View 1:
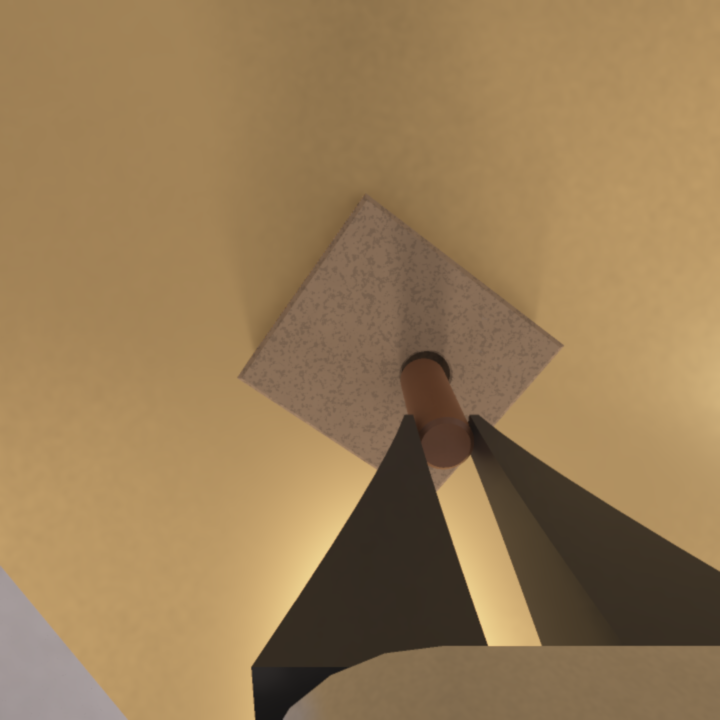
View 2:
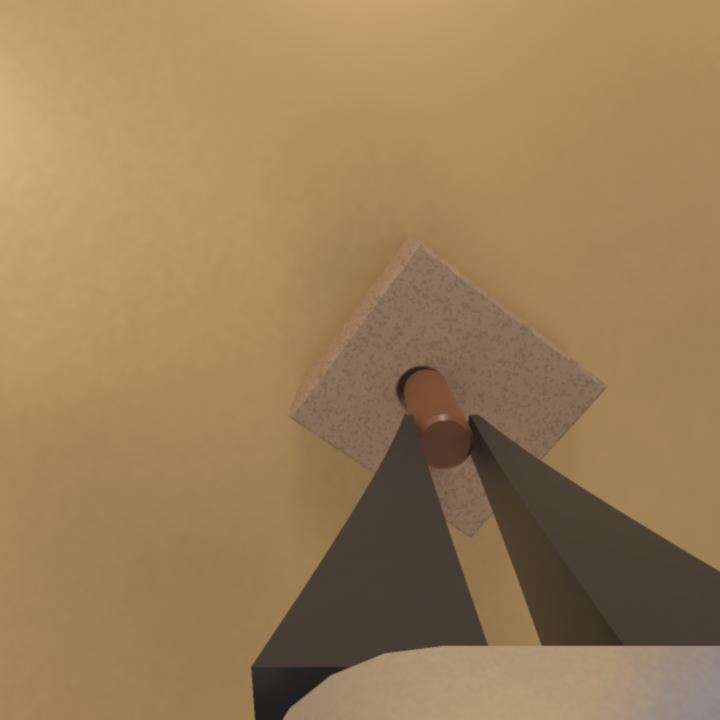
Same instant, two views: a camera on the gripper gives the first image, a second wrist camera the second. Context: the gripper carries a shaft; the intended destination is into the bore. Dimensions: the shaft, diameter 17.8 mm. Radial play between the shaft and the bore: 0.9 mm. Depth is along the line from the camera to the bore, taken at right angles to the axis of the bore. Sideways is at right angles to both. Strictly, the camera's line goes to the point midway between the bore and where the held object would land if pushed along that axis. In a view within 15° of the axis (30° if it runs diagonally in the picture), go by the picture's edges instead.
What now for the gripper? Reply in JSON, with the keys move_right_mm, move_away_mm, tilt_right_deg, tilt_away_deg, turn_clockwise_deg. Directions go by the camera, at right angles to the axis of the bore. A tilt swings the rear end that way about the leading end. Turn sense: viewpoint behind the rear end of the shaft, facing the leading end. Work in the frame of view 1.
{"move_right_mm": 1.8, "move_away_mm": -0.2, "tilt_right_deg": 0, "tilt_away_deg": -2, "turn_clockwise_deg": 0}
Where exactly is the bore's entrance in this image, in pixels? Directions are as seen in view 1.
[425, 375]
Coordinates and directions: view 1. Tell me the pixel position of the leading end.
[422, 378]
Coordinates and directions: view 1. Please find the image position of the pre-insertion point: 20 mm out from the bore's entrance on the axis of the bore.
[432, 392]
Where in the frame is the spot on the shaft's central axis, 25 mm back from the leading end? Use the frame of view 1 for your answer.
[431, 404]
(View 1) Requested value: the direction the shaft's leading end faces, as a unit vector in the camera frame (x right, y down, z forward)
[-0.02, -0.33, 0.94]
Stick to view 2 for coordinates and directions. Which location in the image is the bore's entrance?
[421, 390]
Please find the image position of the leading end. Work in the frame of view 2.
[425, 390]
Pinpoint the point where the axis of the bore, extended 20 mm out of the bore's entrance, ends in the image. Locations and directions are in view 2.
[427, 408]
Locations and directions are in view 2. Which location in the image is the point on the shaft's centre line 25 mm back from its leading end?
[433, 410]
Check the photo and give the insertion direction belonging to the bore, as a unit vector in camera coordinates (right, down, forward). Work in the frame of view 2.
[0.00, -0.27, 0.96]
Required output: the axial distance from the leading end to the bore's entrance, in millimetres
2 mm
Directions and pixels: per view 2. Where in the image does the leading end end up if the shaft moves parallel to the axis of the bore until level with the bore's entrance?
[425, 388]
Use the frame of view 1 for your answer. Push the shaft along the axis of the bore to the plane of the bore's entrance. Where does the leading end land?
[421, 377]
